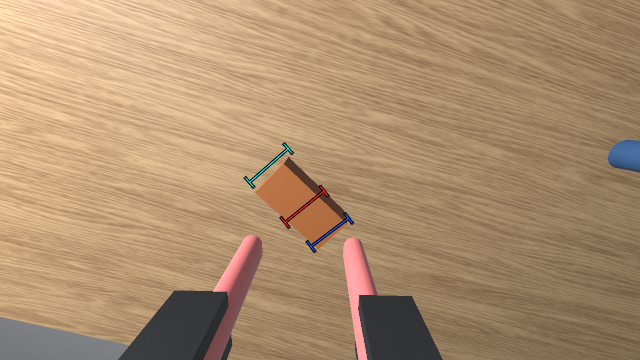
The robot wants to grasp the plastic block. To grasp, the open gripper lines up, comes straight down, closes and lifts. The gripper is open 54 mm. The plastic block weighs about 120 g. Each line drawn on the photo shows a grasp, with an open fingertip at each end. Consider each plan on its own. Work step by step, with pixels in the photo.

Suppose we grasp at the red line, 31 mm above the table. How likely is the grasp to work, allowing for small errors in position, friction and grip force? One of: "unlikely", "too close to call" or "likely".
Open fingertips: [284, 222] and [323, 191]
Way in: clear.
The fingers overlap it by 5 mm from their tips.
Width at the pads: 42 mm
Once gripped, the pads press on it about 5° from head-on.
Weight: about 120 g
Center of mass: [303, 202], 1 mm horizontally from the middle of where it's gripped
The pads can hold that.
Answer: likely

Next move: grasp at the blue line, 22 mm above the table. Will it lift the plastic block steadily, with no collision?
Open fingertips: [310, 246] and [348, 218]
Way in: clear.
The fingers overlap it by 14 mm from their tips.
Width at the pads: 41 mm
Once gripped, the pads press on it head-on.
Weight: about 120 g
Center of mass: [303, 202], 42 mm horizontally from the middle of where it's gripped
The pads can hold that.
Answer: Yes.
